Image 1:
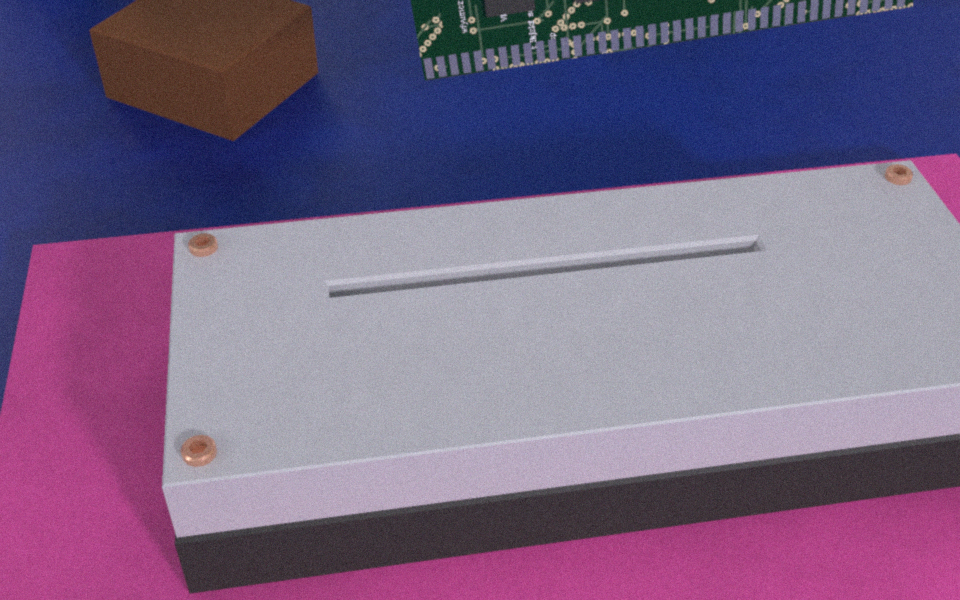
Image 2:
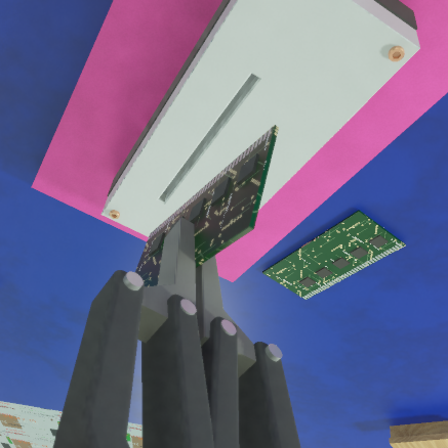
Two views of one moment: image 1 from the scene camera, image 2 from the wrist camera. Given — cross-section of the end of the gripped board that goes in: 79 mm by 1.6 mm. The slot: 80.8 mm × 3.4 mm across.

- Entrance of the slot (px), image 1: x=549, y=265
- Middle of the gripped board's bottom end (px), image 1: x=666, y=42
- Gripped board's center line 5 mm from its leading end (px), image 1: x=666, y=13
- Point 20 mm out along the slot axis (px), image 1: x=554, y=177
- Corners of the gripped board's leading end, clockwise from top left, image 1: x=435, y=74, x=898, y=4, x=901, y=9, x=435, y=79
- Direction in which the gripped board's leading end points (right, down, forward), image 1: [0.12, 0.75, 0.65]
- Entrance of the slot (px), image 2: x=202, y=146
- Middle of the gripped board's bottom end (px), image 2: x=204, y=188
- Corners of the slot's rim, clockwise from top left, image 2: x=251, y=74, x=258, y=79, x=164, y=203, x=158, y=199
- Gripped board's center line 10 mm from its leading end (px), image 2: x=197, y=210
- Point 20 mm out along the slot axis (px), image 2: x=195, y=178
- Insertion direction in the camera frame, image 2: [0.15, -0.75, 0.65]
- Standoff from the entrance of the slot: 43.3 mm
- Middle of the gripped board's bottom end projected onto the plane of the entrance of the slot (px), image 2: x=219, y=115
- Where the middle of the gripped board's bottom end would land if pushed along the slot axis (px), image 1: x=640, y=248

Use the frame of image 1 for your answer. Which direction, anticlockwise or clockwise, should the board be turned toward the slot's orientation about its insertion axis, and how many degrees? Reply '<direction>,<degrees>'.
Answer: anticlockwise,5

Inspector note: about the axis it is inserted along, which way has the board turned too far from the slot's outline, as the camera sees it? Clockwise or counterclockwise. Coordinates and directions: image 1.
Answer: clockwise

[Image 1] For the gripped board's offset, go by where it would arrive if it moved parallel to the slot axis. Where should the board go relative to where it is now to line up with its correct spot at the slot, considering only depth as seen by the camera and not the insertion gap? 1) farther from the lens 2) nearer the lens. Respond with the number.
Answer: 2

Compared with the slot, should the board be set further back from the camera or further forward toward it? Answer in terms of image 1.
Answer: Further forward

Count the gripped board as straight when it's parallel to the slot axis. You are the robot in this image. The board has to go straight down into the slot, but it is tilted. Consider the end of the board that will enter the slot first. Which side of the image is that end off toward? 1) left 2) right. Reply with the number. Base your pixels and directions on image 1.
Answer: 2

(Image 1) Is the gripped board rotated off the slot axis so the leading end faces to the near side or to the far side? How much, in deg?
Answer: 0 deg
